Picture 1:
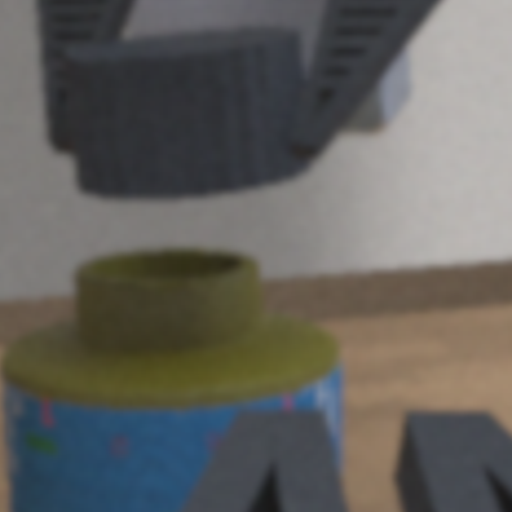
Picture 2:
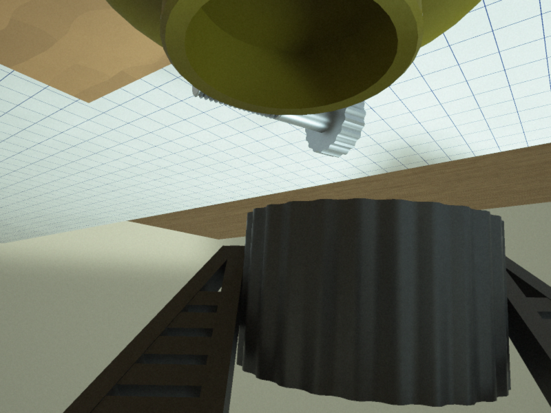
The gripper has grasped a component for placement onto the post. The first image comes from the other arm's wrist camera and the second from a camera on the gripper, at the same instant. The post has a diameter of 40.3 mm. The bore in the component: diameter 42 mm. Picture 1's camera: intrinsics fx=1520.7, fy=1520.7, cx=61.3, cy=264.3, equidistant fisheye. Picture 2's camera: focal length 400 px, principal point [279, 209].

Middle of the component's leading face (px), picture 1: [194, 175]
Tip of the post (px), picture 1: [167, 264]
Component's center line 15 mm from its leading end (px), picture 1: [186, 100]
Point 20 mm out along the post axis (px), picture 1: [163, 172]
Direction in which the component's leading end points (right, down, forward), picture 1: [0.11, 0.97, 0.23]
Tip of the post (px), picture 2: [290, 59]
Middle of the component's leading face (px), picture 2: [366, 223]
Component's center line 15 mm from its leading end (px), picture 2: [365, 302]
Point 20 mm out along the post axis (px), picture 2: [288, 178]
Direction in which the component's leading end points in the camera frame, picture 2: [0.06, -0.98, 0.18]
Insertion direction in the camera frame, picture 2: [0.02, -0.97, 0.24]
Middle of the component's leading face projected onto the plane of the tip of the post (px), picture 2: [362, 117]
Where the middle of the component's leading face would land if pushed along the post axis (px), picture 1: [198, 287]
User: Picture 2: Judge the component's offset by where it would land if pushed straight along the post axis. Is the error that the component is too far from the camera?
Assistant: Yes
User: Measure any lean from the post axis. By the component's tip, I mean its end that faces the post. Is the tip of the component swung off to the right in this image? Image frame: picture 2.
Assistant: Yes.
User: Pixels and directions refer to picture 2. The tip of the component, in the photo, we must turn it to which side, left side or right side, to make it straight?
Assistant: left
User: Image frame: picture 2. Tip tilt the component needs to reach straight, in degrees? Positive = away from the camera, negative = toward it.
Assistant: +3°
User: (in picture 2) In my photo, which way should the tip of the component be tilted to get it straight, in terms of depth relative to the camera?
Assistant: Away from the camera
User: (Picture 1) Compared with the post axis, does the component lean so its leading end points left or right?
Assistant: Right
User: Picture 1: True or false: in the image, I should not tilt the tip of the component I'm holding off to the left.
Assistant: False
